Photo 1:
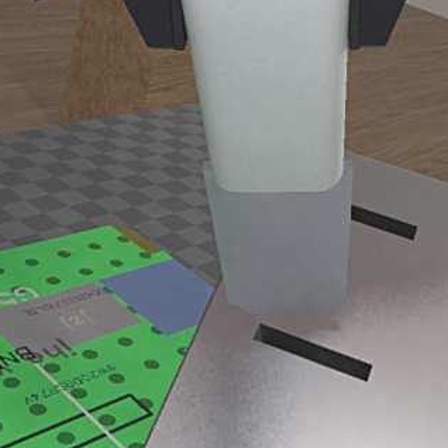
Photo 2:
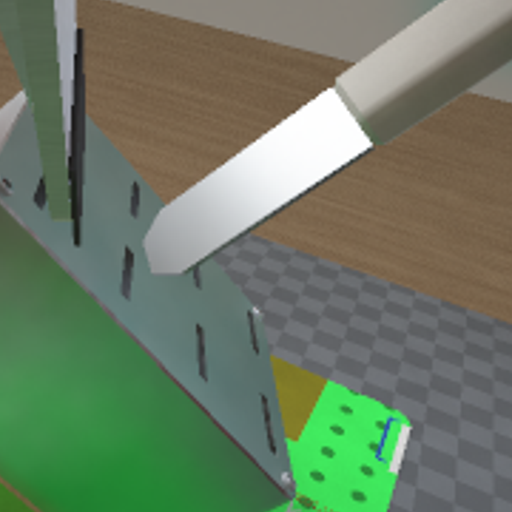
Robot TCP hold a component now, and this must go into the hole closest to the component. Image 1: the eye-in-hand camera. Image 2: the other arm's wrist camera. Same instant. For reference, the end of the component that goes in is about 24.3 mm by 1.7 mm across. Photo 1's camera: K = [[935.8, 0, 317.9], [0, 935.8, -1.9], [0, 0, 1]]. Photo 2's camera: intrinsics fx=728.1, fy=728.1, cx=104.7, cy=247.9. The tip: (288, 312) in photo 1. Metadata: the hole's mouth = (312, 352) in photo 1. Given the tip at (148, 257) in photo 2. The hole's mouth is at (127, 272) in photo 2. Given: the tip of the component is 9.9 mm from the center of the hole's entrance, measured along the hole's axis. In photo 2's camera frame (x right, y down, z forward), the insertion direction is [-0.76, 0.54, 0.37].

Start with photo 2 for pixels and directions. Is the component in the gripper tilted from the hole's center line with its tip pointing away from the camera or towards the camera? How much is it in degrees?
0 deg
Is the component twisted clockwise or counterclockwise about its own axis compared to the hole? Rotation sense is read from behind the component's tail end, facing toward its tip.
counterclockwise
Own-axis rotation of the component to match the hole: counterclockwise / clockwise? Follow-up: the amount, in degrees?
clockwise, 21 deg
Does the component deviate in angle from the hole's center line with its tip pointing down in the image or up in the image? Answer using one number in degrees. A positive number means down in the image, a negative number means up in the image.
0
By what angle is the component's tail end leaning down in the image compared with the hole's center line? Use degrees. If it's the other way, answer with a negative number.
0
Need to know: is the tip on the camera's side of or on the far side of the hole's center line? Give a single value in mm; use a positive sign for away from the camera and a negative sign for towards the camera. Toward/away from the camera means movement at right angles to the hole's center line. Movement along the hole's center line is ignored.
-7.0
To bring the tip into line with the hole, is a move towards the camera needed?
no
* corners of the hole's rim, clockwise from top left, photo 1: (259, 322), (372, 364), (367, 382), (252, 339)
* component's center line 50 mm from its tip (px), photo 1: (280, 201)
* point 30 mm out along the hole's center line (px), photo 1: (311, 297)
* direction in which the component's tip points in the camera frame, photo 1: [0.00, 0.64, 0.77]
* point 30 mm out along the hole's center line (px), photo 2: (213, 212)
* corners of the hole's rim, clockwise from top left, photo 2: (125, 245), (134, 254), (129, 302), (120, 292)
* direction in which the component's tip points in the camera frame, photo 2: [-0.76, 0.54, 0.37]
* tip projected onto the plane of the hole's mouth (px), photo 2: (120, 277)
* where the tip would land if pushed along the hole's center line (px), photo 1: (289, 329)
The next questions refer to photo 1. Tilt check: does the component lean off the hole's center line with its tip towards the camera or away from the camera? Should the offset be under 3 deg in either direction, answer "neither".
neither
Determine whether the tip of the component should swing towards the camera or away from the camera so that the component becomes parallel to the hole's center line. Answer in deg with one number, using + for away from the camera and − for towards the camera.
0
